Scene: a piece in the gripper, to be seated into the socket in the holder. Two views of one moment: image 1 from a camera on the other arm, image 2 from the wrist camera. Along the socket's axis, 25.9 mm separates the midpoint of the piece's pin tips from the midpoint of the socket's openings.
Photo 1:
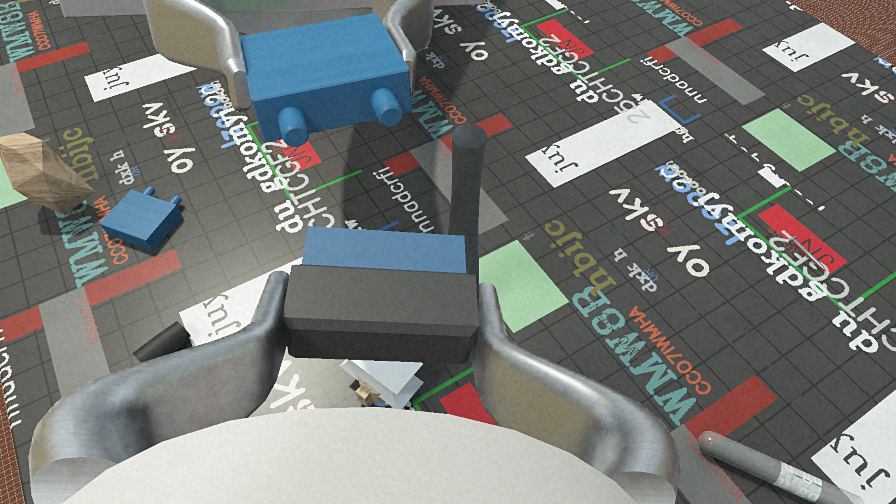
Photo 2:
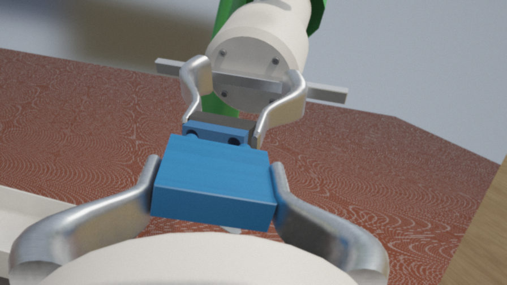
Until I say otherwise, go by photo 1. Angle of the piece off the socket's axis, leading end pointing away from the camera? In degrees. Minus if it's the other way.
-8
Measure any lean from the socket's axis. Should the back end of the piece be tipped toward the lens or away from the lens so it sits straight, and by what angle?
Toward the lens, 8°
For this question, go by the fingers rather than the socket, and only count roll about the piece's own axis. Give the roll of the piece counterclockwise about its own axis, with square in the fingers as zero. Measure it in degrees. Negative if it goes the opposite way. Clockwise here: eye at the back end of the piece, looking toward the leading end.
-8
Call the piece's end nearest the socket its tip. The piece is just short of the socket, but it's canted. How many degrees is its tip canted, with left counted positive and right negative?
-16°
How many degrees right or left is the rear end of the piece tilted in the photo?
16° left.
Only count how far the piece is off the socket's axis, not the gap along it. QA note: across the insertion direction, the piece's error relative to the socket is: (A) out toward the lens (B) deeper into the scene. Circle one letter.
A
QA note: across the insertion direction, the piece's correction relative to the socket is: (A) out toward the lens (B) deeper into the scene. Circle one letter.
B
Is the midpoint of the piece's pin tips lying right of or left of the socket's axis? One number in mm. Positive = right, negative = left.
-11.1
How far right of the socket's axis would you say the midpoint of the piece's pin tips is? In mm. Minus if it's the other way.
-11.1
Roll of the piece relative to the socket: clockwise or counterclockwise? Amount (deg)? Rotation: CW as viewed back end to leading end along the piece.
clockwise, 8 deg
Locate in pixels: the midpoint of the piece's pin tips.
(344, 127)
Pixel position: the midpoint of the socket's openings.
(386, 246)
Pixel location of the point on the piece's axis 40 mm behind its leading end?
(313, 46)
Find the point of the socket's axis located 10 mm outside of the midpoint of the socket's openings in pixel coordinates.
(387, 211)
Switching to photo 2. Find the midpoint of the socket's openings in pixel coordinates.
(212, 140)
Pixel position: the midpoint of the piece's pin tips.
(218, 144)
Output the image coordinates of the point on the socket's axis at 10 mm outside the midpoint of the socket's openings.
(205, 147)
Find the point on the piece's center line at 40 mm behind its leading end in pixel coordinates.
(213, 208)
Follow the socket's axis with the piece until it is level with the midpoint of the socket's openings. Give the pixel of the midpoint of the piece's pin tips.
(234, 126)
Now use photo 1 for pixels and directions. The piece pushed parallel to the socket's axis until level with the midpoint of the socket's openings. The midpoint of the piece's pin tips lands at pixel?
(333, 212)
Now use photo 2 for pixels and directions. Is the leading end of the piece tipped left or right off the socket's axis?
left
